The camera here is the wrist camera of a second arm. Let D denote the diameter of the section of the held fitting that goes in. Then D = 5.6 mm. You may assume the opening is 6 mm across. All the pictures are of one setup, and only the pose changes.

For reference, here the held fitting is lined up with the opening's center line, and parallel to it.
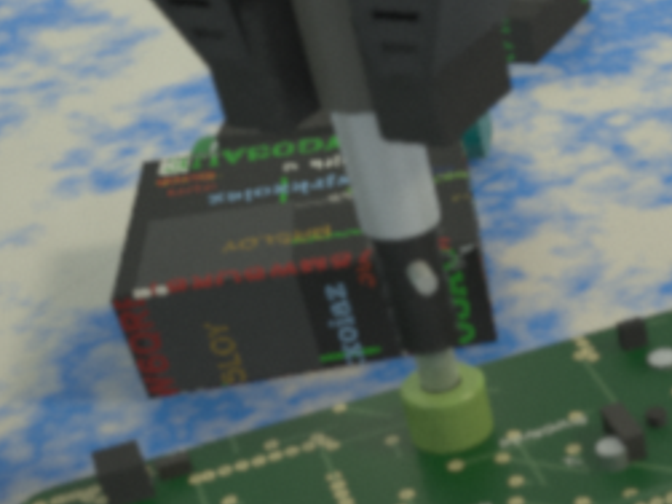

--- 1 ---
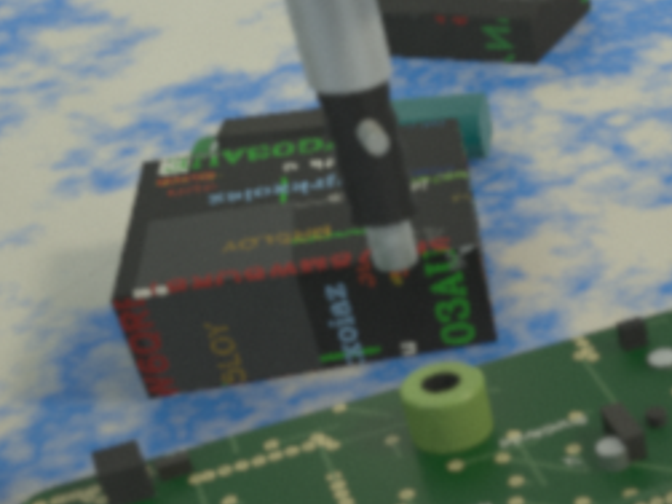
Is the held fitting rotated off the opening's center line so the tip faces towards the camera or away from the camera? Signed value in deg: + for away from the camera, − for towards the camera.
0
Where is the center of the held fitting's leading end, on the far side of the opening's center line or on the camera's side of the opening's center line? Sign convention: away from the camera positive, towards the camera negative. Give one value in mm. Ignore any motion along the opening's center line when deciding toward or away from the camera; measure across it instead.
-2.4
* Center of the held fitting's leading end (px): (396, 261)

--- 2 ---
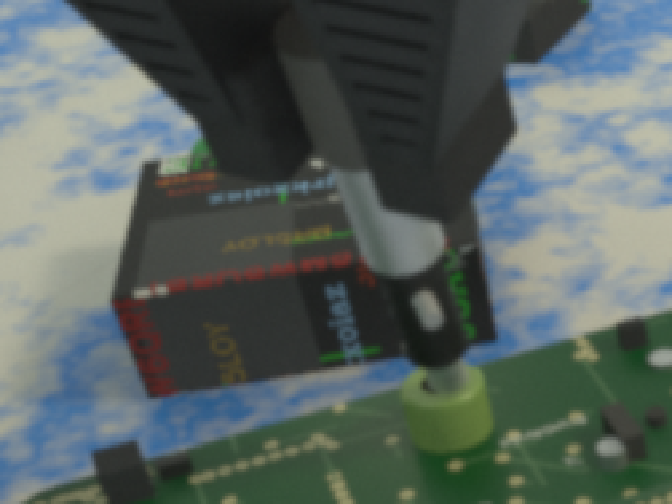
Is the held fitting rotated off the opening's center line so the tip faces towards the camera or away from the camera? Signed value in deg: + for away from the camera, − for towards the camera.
15
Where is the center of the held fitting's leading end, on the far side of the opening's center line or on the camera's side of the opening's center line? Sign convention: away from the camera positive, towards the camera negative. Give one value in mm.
-2.9
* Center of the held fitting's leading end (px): (448, 380)

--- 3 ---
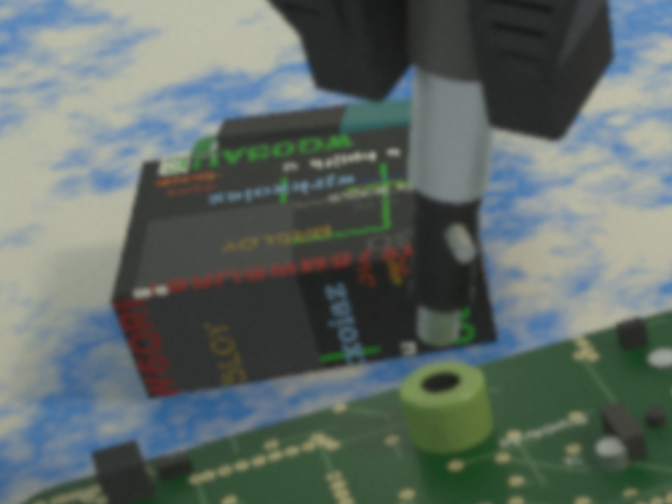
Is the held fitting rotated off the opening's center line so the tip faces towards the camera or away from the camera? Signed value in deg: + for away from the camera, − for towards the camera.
10
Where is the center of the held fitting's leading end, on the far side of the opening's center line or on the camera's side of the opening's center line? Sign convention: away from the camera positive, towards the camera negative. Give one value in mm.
1.7
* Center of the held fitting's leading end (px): (437, 334)

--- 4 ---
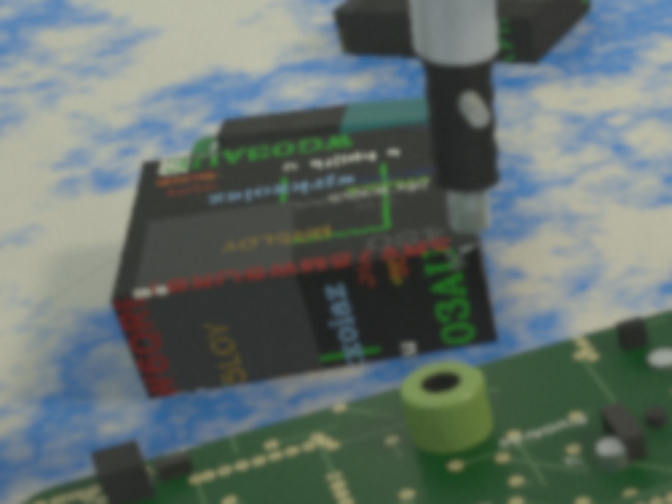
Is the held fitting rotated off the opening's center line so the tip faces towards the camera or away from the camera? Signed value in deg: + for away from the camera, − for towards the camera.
5
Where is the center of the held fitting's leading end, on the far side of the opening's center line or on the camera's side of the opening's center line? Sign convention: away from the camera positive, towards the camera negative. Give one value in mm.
4.8
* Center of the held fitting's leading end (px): (469, 224)

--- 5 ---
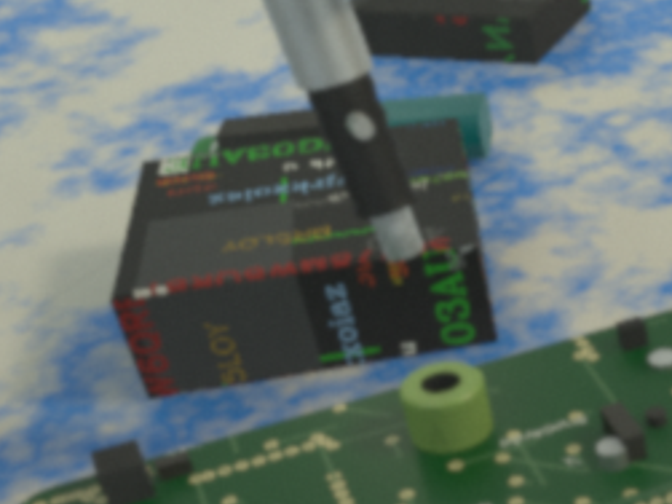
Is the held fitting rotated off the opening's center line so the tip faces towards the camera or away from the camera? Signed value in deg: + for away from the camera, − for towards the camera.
-9
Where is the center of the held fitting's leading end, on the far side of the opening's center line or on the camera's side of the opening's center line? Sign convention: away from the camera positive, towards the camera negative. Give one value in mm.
9.5
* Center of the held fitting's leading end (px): (405, 253)

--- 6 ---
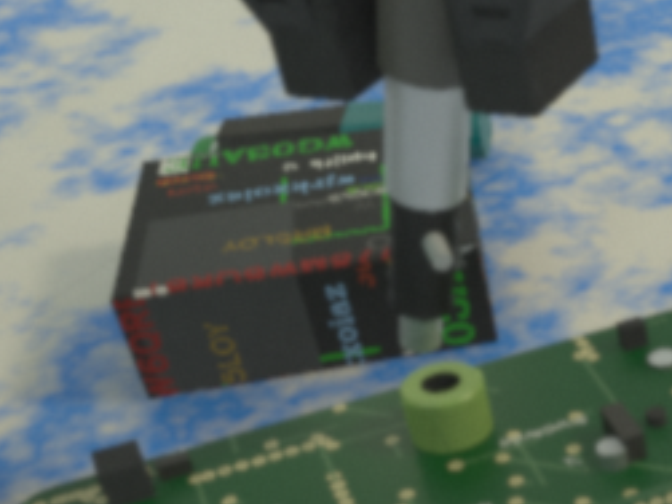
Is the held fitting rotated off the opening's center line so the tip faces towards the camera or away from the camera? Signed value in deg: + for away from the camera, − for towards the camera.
10
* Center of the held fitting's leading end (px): (420, 341)

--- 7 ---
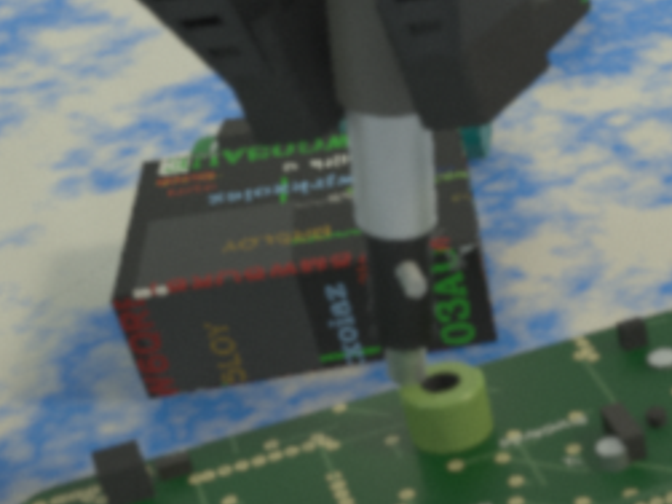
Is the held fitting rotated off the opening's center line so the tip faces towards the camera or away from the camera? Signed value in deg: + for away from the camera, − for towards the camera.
5
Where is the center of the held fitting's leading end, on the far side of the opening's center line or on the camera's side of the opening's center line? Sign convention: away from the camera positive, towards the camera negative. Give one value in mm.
2.3
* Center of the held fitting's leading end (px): (407, 375)
